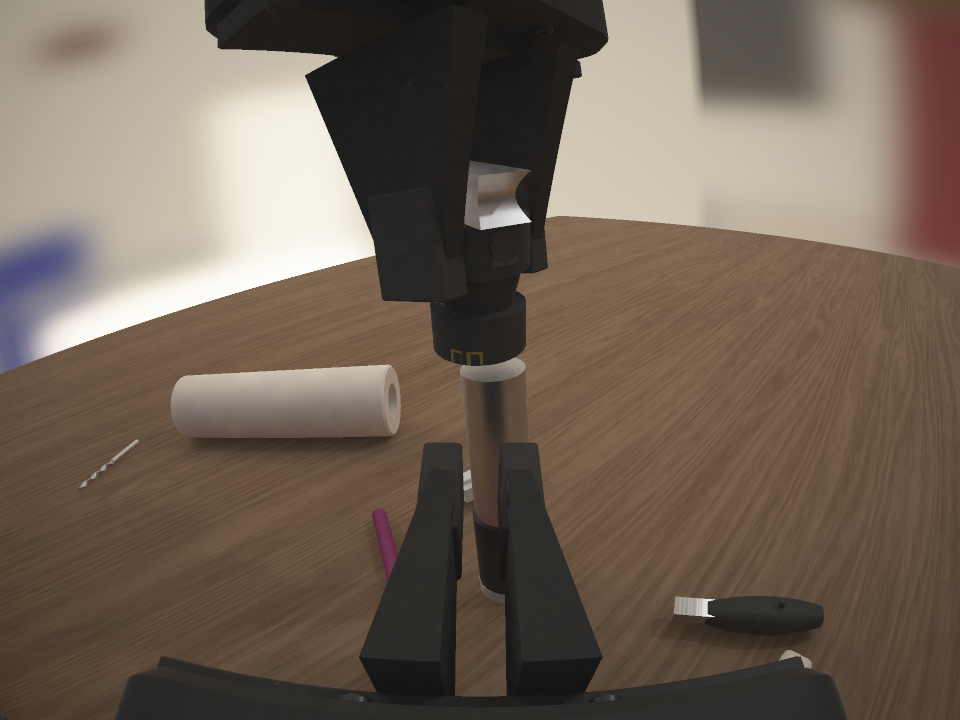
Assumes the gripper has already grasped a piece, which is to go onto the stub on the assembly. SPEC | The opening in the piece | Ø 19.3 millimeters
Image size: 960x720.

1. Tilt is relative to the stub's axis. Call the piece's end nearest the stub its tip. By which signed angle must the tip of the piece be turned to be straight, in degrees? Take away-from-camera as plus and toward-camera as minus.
-6°
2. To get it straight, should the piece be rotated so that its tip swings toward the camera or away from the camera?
Toward the camera
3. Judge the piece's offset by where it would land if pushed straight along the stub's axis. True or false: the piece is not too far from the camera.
False
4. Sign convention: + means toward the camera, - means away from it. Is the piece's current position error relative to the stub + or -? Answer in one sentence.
The error is -.
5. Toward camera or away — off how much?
2.3 mm away from the camera.
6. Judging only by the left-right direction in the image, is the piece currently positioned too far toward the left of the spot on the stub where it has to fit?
Yes
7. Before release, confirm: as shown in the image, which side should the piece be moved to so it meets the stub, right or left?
Right
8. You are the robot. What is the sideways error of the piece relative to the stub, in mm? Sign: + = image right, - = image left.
-2.9 mm
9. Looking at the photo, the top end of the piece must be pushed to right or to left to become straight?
left
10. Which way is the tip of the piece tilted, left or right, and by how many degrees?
Left, 2 degrees
